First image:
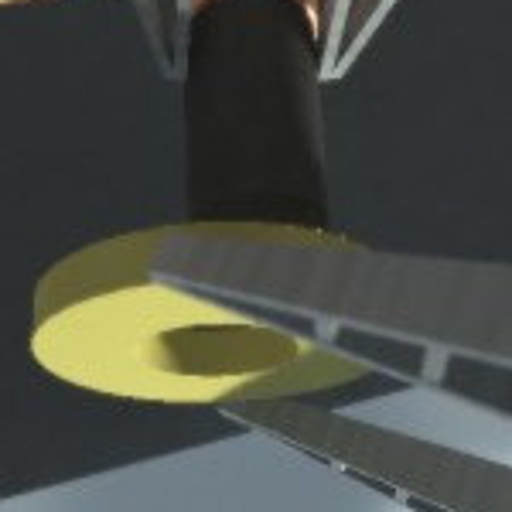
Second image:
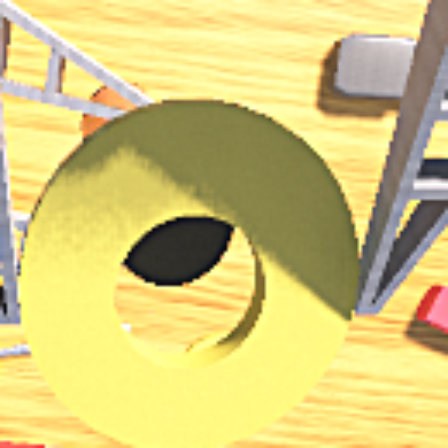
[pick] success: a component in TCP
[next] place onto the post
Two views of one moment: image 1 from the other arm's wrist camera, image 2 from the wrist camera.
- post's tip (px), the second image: (172, 222)
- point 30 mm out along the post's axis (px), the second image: (197, 268)
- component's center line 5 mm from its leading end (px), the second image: (187, 291)
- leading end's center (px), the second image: (183, 282)
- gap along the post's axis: 11.0 mm
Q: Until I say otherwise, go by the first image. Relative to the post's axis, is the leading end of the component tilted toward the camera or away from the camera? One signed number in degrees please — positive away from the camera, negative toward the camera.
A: -0.9
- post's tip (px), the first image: (258, 228)
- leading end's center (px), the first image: (214, 303)
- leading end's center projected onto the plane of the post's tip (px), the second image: (175, 265)
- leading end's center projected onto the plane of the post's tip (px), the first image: (212, 234)
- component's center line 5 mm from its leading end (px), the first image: (215, 336)
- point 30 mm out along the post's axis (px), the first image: (269, 430)
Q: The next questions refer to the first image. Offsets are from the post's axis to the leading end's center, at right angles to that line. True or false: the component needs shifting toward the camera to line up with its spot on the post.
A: True
